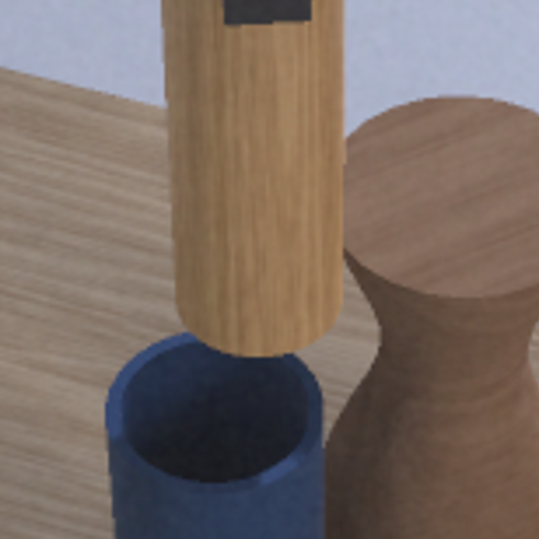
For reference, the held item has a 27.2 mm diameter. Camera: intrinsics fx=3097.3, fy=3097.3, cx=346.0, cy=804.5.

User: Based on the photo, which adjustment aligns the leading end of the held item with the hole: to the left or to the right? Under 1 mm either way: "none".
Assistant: Left
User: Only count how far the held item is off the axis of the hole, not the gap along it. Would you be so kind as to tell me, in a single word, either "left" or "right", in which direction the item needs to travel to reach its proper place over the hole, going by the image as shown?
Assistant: left
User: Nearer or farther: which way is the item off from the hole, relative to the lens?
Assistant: Farther
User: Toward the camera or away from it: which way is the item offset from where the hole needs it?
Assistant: Away
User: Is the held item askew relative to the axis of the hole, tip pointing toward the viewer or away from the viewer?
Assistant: Toward
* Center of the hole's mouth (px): x=214, y=410
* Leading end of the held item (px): x=259, y=306
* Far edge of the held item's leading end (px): x=257, y=257
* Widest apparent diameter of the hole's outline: 190 px
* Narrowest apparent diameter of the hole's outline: 142 px
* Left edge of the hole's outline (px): x=119, y=412
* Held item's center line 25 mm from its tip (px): x=256, y=190
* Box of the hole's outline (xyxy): [120, 339, 309, 482]
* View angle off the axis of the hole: 42°
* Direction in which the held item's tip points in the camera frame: [-0.01, 0.60, 0.80]
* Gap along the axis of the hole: 18.9 mm
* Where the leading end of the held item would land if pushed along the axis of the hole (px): x=260, y=385
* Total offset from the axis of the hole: 9.4 mm
